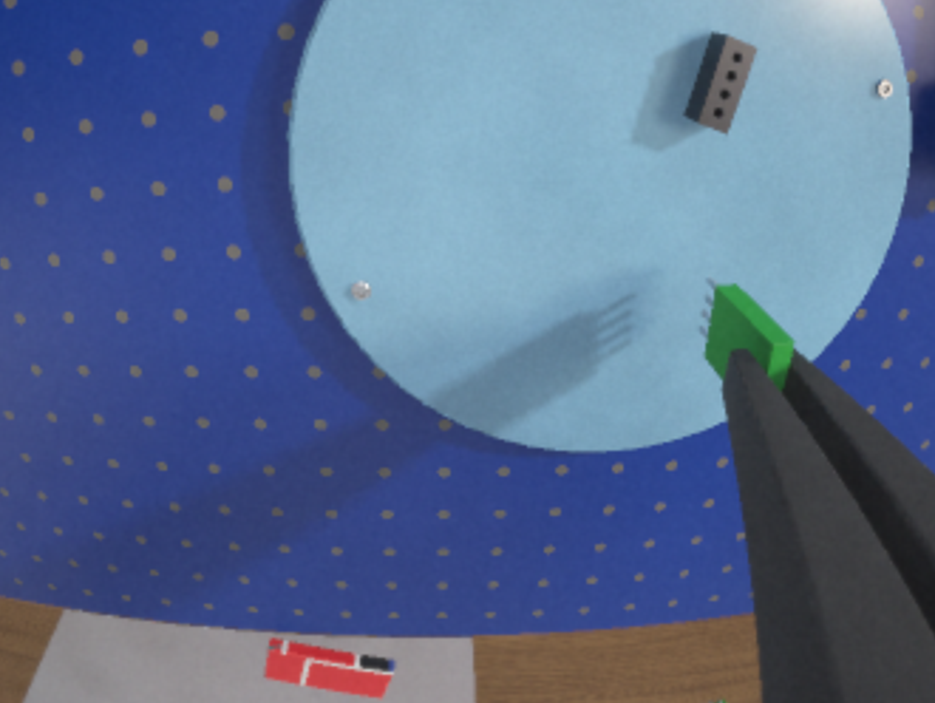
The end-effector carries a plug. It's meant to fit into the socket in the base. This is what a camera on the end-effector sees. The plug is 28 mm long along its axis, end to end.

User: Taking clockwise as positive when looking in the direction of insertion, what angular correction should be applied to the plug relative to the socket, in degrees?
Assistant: 18°

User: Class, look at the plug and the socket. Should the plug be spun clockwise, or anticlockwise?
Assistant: clockwise

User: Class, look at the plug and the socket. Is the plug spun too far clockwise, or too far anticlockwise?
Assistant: anticlockwise

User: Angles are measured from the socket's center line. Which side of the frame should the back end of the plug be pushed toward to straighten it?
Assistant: Left

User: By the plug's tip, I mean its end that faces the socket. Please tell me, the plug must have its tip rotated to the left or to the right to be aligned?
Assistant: To the right.

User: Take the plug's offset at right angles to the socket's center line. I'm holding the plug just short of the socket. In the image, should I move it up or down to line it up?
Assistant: up
